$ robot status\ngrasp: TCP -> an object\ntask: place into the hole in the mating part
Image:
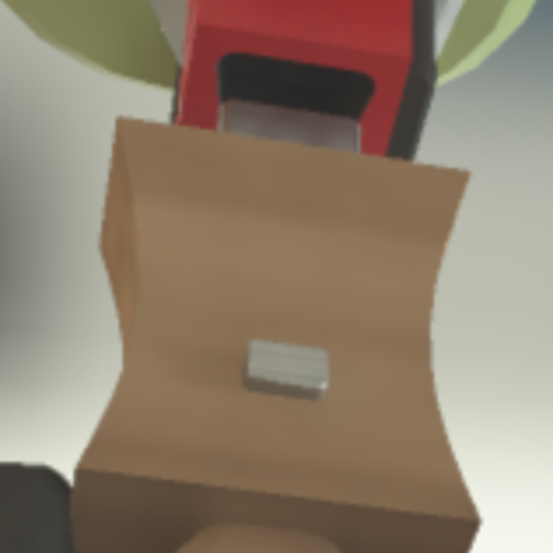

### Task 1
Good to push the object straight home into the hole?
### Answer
Yes. It's lined up and straight, so guide it straight in.

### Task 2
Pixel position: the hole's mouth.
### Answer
(290,104)

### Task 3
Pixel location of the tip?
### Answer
(284,141)

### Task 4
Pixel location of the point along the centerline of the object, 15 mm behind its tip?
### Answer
(274,352)

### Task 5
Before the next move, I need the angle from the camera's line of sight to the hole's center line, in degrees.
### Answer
40.9

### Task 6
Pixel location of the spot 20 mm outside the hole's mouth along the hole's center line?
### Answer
(278,384)

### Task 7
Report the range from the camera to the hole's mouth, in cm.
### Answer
11.5 cm

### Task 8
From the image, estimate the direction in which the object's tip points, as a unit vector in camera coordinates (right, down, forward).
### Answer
[0.02, -0.80, 0.60]

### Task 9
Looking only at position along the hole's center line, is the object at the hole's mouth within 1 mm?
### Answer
no

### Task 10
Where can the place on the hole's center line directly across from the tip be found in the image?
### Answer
(288,140)

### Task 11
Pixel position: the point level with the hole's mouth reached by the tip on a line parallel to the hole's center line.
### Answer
(286,105)
